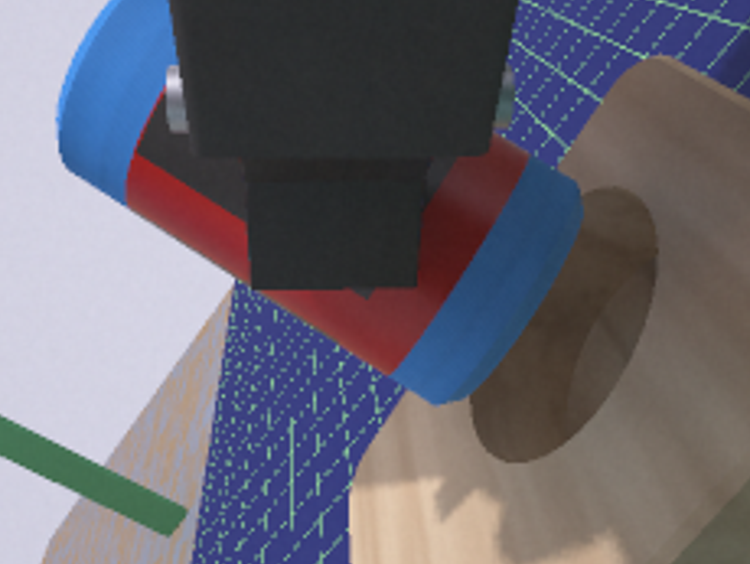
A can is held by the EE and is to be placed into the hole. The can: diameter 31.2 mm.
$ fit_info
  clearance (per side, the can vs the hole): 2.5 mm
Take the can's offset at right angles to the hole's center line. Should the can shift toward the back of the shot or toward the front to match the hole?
Toward the back
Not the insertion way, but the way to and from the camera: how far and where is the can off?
2.1 mm too close to the camera
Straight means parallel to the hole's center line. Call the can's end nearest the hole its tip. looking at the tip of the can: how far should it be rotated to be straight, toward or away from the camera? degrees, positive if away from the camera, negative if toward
+17°
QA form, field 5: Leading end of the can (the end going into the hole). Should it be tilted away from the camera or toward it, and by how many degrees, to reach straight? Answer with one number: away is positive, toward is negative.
17°
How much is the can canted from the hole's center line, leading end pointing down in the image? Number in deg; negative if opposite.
7
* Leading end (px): [516, 302]
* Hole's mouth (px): [551, 319]
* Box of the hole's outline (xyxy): [470, 186, 657, 462]
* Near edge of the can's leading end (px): [538, 307]
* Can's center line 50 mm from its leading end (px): [169, 84]
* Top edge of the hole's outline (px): [616, 186]
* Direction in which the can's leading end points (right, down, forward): [0.84, 0.53, -0.08]
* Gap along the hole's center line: 0.62 cm
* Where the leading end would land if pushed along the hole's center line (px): [559, 322]
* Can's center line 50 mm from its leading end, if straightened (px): [122, 114]
